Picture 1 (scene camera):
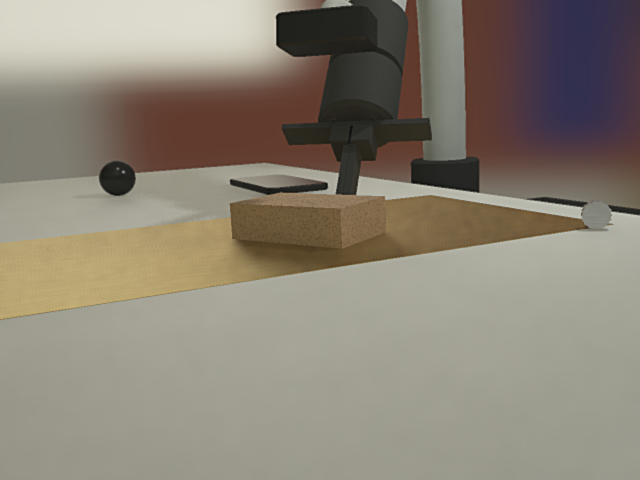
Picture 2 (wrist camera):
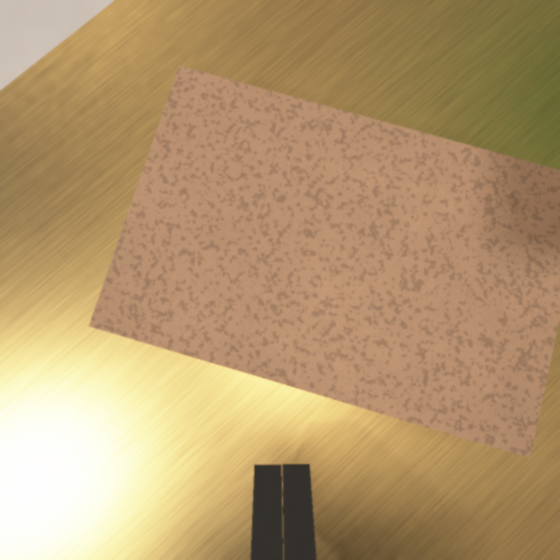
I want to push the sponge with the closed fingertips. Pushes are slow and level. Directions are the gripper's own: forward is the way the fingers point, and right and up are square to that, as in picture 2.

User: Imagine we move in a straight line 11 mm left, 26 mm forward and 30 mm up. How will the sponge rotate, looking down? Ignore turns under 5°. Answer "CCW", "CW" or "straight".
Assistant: CW

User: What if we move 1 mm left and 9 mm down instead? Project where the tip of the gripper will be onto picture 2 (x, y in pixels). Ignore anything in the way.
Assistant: (277, 513)

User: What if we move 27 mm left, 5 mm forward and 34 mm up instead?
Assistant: (138, 362)
